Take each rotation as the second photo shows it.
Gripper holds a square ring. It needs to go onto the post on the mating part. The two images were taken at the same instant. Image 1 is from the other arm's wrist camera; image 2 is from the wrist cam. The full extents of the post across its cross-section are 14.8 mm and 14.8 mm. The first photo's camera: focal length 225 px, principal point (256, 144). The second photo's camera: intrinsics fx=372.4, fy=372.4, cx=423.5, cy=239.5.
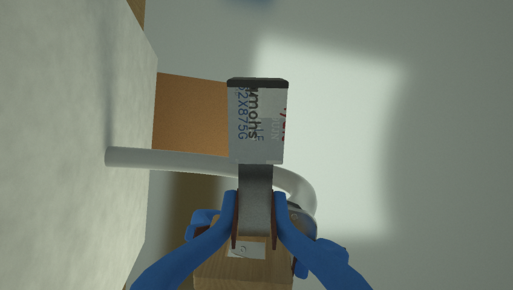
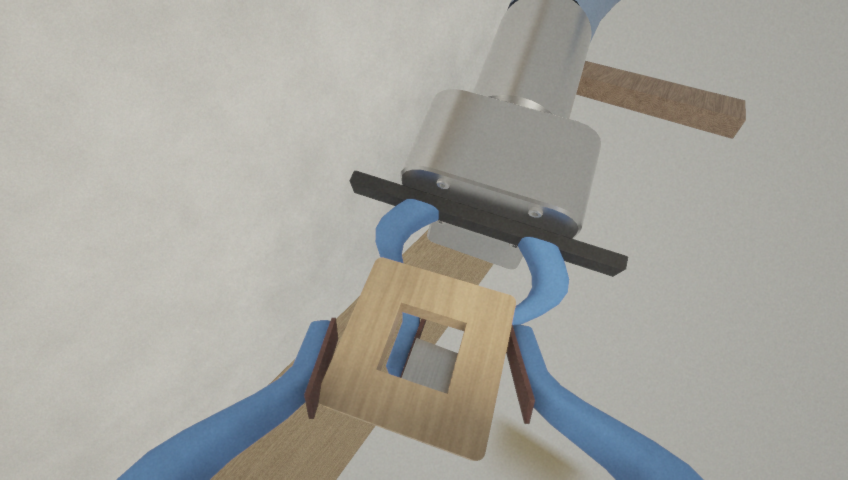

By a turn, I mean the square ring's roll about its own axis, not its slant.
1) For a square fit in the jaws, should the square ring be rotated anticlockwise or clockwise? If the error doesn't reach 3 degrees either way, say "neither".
Anticlockwise
